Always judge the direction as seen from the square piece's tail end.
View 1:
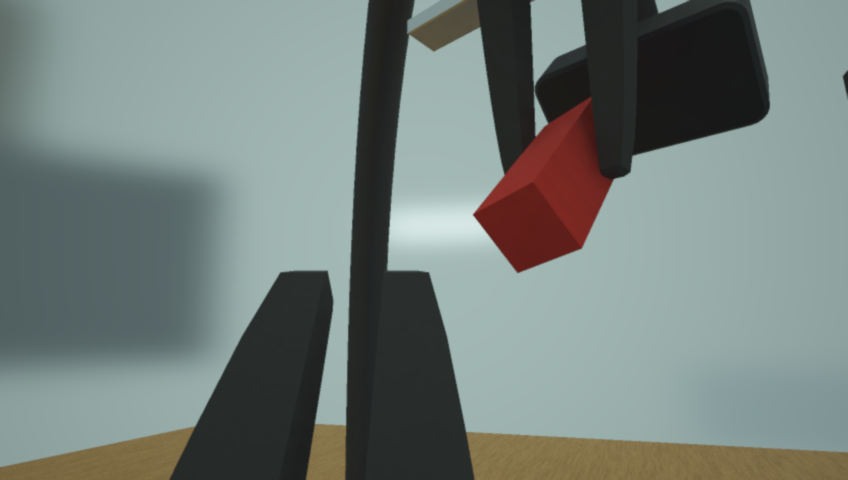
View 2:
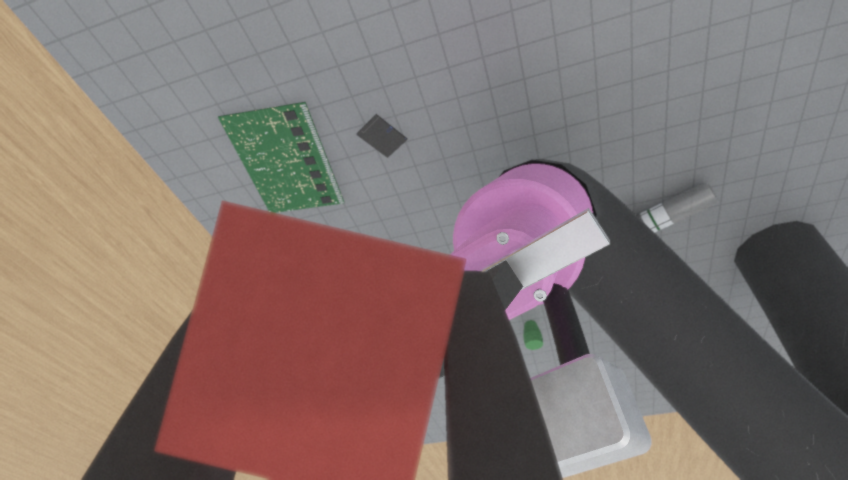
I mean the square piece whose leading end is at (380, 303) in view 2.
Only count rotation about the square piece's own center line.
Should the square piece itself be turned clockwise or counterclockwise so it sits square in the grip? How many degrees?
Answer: counterclockwise, 13°
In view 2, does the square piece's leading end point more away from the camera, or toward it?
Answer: away
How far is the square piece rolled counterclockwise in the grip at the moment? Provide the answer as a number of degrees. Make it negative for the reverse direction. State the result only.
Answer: -13
